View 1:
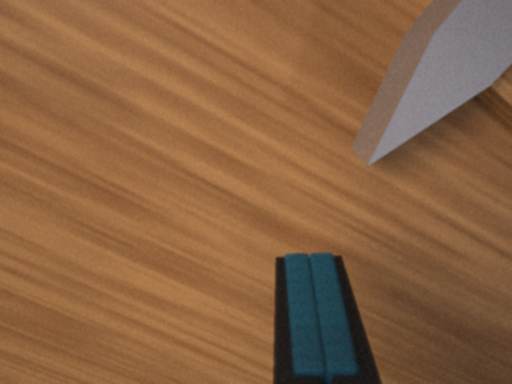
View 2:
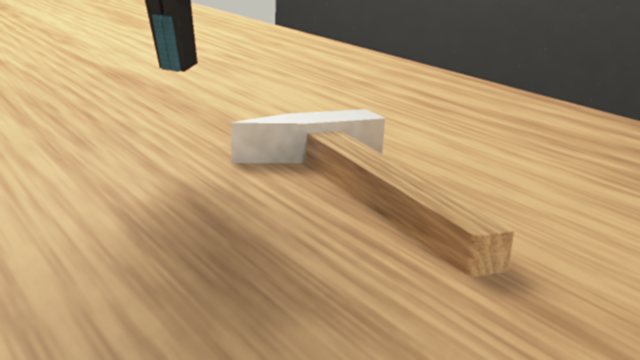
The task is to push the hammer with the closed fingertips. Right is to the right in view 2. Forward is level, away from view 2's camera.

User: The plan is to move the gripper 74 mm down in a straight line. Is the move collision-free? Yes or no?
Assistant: No
